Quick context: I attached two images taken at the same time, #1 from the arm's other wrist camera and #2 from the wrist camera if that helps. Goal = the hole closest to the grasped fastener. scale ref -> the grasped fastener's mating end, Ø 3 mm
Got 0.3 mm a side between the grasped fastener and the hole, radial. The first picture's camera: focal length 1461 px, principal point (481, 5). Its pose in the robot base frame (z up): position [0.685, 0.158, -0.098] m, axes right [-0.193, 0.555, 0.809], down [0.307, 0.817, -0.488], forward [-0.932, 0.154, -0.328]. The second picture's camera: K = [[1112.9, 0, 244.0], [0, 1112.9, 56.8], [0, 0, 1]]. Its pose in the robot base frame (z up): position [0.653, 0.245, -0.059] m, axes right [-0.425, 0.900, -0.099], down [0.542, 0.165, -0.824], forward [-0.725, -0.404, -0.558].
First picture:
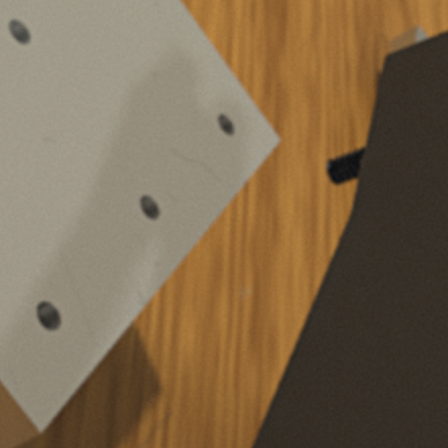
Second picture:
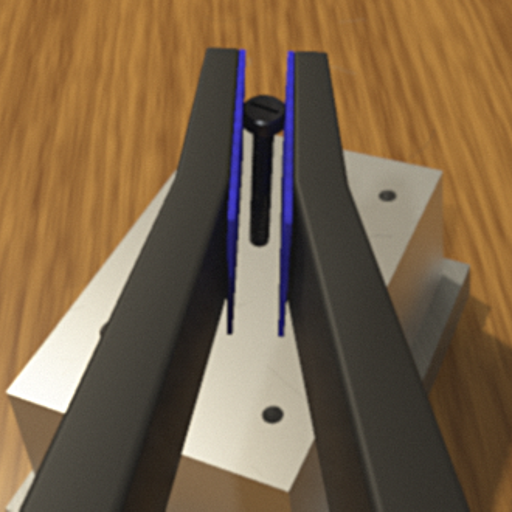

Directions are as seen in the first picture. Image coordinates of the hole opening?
(48, 316)
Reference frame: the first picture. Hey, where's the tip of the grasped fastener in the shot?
(332, 172)
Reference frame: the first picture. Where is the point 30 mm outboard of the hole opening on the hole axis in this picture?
(249, 198)
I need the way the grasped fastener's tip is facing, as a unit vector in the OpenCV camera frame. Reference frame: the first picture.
[-0.87, 0.35, 0.34]
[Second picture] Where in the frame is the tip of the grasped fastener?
(259, 240)
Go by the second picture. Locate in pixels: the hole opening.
(272, 414)
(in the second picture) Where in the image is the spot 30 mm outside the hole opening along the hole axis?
(255, 284)
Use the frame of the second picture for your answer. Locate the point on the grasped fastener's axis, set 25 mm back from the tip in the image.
(264, 109)
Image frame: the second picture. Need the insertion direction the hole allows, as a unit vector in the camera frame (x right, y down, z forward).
[0.10, 0.82, 0.56]
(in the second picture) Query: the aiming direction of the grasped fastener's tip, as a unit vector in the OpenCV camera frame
[-0.02, 0.77, 0.64]
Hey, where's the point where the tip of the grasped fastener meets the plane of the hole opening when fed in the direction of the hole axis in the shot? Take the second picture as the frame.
(282, 421)
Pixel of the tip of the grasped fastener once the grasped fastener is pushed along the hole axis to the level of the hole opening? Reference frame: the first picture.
(56, 333)
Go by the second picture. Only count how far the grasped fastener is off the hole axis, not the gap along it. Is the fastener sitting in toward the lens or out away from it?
in
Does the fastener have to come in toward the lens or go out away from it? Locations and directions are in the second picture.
out
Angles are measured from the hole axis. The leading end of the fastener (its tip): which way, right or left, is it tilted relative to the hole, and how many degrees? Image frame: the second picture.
Left, 6°
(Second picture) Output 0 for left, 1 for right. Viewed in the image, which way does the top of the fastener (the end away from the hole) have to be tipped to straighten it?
0
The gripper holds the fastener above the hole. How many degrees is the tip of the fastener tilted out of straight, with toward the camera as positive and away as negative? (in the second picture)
-6°
